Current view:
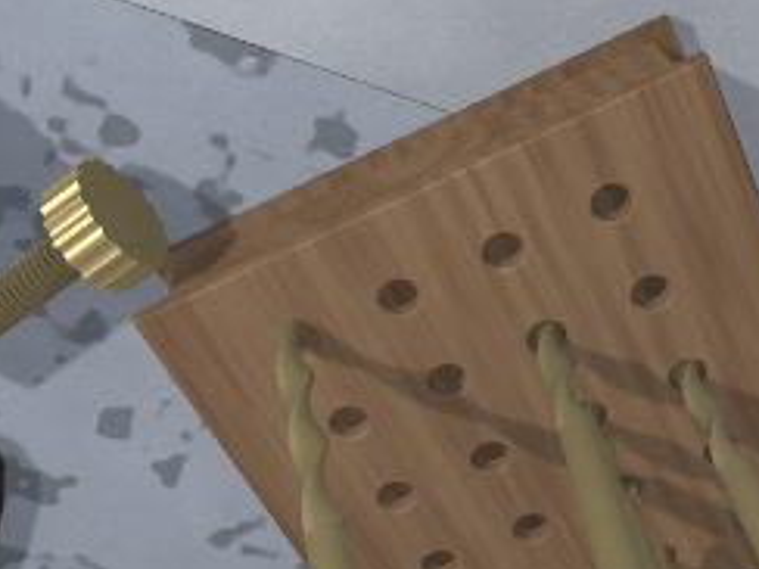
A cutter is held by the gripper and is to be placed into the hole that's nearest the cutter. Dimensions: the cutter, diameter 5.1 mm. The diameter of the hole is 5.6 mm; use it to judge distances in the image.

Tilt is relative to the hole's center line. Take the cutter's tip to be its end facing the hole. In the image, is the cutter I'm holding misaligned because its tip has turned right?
No
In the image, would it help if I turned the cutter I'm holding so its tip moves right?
Yes
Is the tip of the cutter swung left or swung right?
It's swung left.
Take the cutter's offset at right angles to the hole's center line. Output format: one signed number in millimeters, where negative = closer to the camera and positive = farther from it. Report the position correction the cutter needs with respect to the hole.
2.6
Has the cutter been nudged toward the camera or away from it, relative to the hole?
Toward it
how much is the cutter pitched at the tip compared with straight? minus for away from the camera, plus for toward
+4°
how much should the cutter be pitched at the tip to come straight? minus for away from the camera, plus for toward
-4°
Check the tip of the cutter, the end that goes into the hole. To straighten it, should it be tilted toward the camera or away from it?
Away from it
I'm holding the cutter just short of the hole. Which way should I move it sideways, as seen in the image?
Right.
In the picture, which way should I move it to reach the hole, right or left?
right
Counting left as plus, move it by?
-2.0 mm
